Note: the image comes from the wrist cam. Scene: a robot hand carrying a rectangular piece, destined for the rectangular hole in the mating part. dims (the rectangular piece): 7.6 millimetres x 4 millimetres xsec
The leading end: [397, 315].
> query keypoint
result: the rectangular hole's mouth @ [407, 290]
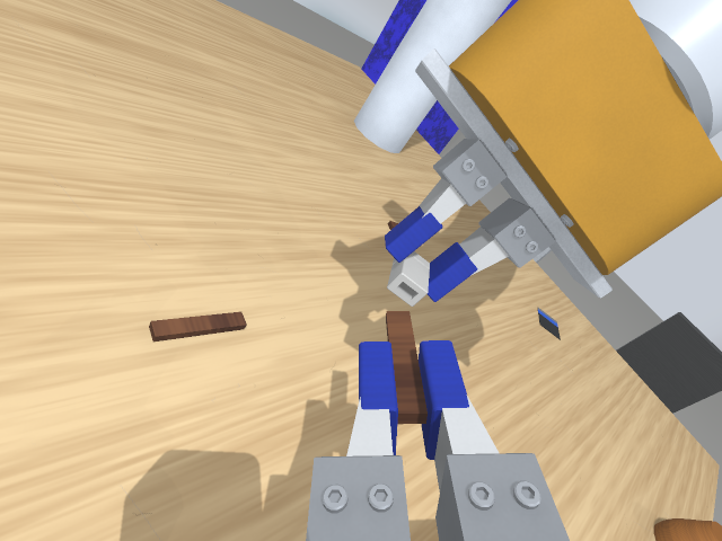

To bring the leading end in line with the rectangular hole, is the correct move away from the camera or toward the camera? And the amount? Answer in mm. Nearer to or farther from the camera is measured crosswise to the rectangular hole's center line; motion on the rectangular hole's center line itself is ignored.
5.3 mm away
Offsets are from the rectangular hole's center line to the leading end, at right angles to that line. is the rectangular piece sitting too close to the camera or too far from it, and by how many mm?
too close to the camera, 5.3 mm
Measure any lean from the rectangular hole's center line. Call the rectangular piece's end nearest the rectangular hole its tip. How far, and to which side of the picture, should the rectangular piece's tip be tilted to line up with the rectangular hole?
11° to the right
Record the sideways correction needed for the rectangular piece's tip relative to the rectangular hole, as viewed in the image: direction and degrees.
Right, 11°
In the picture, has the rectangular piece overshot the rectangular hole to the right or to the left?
It has overshot to the left.
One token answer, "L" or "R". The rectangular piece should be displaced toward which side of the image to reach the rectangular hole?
R
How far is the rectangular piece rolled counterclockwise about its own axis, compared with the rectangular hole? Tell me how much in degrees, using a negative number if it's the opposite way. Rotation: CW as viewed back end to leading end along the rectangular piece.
37
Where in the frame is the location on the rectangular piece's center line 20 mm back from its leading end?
[403, 360]
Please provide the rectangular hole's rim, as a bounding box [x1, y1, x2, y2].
[395, 281, 418, 299]
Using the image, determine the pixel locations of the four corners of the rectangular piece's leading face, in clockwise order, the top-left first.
[386, 311], [409, 310], [408, 320], [385, 320]
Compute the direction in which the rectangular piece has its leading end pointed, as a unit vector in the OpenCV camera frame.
[-0.01, -0.55, 0.83]
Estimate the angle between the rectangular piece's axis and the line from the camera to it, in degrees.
40
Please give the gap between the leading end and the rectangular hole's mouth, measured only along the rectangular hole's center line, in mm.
23.5
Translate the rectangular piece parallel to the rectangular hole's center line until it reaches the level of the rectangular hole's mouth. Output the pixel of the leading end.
[404, 278]
